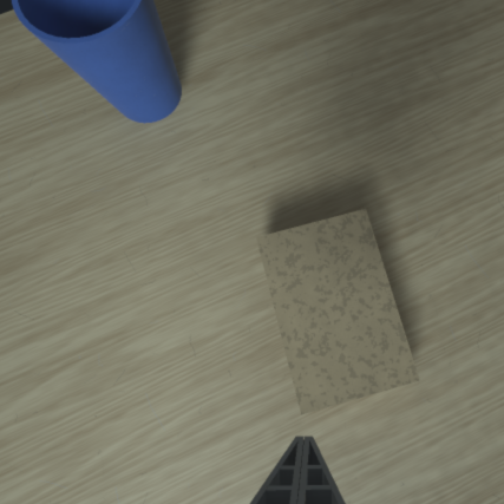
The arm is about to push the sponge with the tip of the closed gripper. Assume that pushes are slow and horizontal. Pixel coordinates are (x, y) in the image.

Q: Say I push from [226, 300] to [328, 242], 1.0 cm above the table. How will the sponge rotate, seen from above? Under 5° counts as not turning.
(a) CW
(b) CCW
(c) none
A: a
